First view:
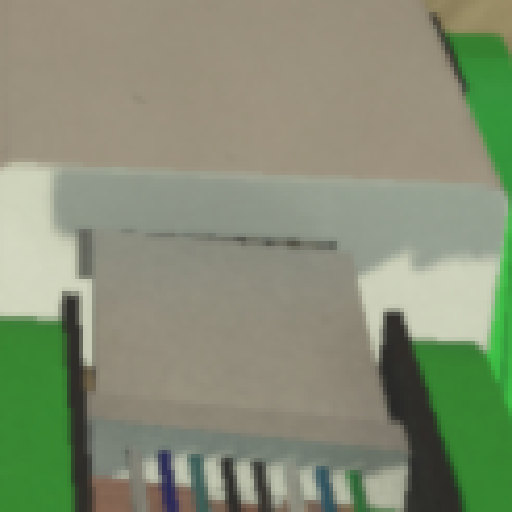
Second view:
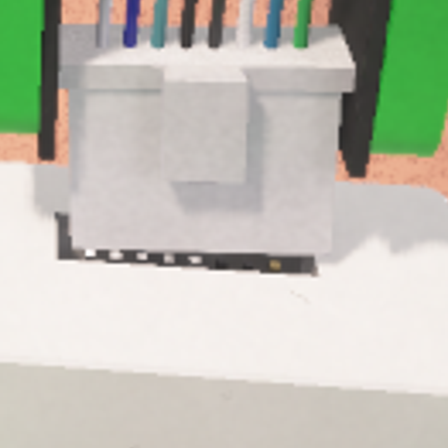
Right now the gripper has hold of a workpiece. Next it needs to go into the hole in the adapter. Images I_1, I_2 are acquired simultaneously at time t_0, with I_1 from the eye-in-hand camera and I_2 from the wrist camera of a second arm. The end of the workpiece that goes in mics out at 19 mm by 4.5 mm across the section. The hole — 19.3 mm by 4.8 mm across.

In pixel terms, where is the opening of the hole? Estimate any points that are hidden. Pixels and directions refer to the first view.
[204, 260]
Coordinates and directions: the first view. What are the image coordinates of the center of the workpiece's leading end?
[218, 261]
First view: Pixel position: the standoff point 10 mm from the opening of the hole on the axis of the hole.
[222, 373]
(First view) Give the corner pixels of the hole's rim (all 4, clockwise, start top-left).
[77, 229], [336, 242], [332, 292], [76, 278]
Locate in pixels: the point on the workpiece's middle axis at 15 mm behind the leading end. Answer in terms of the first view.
[239, 436]
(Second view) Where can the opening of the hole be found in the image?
[183, 243]
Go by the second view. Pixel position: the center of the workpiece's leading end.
[195, 233]
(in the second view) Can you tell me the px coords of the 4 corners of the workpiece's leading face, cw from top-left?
[69, 209], [317, 215], [330, 258], [71, 251]
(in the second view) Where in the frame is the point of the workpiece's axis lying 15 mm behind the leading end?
[199, 68]
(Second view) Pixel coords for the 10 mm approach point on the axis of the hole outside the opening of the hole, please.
[191, 137]
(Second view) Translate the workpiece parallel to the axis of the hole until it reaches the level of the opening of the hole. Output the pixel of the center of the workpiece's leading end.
[195, 238]
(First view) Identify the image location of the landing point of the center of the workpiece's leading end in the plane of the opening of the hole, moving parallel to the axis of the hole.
[217, 255]
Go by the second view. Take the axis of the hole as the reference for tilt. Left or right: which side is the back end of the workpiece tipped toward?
Left
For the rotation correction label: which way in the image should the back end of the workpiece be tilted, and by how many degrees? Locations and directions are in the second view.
Right, 3°
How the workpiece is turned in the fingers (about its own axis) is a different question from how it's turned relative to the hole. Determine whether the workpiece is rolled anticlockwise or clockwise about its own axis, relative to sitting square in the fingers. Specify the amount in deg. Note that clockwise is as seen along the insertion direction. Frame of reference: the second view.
0°
